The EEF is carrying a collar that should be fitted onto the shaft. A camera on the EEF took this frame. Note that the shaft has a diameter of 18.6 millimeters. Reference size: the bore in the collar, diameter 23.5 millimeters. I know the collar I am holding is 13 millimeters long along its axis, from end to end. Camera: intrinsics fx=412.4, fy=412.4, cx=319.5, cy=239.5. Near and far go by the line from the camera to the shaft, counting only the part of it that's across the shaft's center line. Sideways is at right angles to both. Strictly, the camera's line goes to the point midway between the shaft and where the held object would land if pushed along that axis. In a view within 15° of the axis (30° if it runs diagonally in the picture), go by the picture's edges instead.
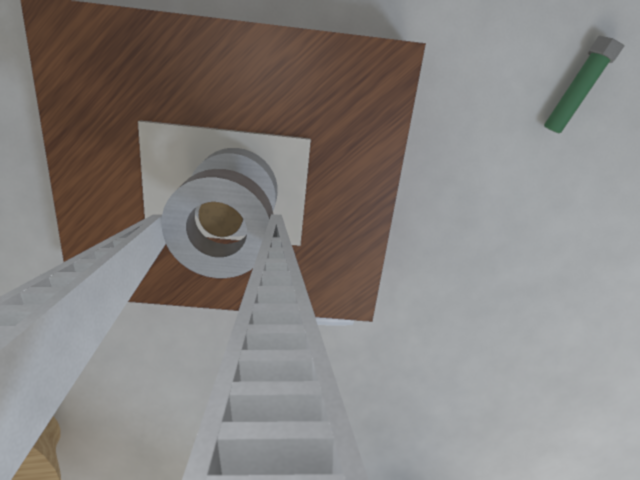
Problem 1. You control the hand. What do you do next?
It's lined up and straight, so guide it straight on.
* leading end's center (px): (223, 218)
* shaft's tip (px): (220, 217)
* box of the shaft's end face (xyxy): [198, 196, 242, 237]
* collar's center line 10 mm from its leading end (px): (218, 227)
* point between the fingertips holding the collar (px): (218, 227)
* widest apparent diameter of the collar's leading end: 104 px
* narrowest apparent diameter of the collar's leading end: 92 px
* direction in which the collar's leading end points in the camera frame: [-0.01, -0.41, 0.91]
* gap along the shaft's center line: 3 mm
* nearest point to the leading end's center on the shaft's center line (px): (218, 219)
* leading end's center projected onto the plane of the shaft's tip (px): (224, 215)
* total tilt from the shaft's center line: 0°
